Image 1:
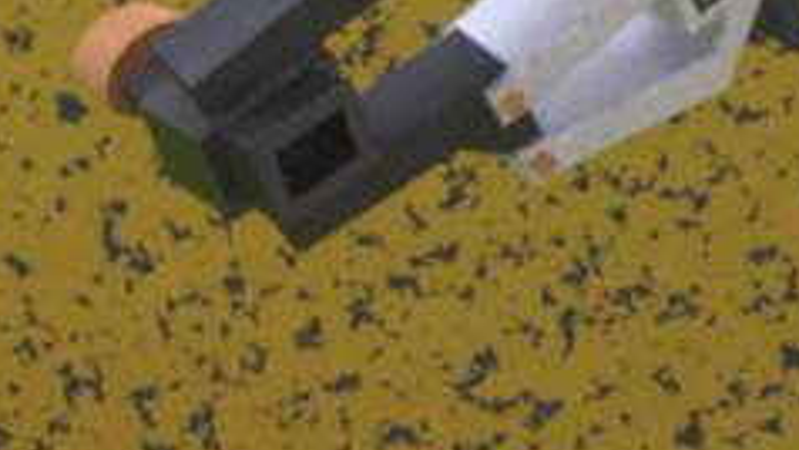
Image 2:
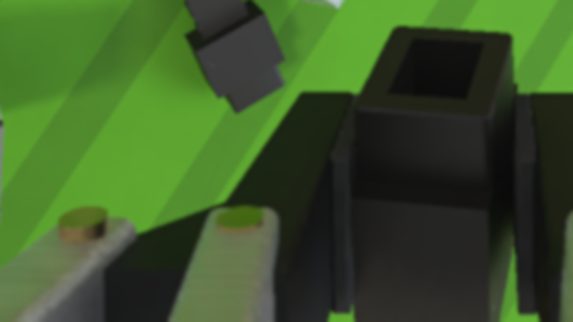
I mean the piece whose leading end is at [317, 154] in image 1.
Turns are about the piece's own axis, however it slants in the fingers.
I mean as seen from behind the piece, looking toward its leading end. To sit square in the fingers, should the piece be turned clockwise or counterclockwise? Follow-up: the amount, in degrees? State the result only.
Clockwise, 9°
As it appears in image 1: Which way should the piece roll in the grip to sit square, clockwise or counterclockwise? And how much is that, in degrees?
Counterclockwise, 9°
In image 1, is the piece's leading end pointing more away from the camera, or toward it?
Toward
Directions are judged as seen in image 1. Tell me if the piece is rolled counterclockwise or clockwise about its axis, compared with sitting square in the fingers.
Clockwise
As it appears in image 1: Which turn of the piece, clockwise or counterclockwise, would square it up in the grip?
Counterclockwise
